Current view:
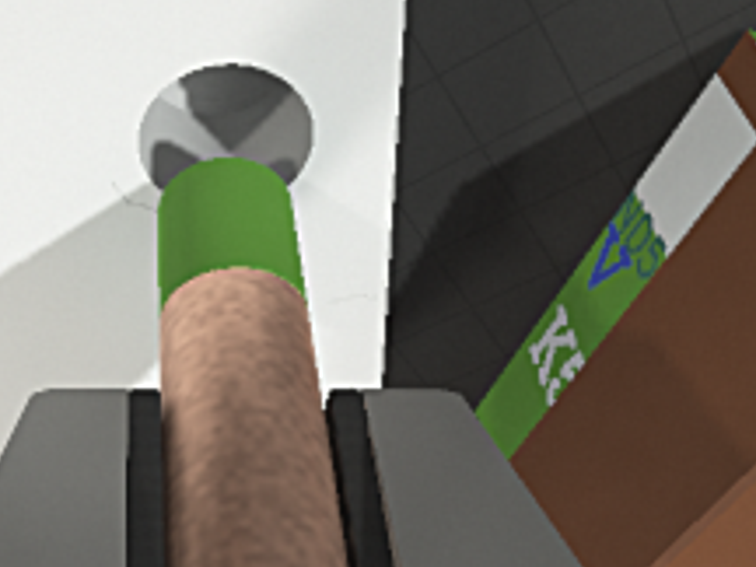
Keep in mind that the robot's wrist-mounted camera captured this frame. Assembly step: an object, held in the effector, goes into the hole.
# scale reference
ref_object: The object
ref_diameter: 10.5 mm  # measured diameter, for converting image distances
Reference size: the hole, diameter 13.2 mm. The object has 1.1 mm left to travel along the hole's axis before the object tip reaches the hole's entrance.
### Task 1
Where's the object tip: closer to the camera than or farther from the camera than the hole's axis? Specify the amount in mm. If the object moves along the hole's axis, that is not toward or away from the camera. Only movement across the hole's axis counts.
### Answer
Farther, 5.6 mm
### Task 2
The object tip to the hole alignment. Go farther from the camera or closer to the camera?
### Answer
Closer
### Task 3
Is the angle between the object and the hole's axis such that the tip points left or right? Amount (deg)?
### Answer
0 degrees
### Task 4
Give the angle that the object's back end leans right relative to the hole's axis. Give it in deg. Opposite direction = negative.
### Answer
0
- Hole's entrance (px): [225, 141]
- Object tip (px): [224, 209]
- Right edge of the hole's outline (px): [313, 132]
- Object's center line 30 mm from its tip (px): [250, 523]
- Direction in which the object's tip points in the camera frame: [0.01, -0.72, 0.70]
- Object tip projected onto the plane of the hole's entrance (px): [223, 201]
